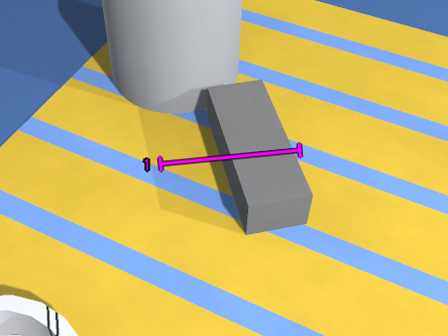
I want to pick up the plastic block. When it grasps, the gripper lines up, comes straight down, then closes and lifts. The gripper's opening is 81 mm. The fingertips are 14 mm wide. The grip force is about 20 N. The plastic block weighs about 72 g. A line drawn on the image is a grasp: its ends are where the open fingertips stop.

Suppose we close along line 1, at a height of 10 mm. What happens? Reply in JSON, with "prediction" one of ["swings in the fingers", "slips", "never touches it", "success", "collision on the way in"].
{"prediction": "success"}
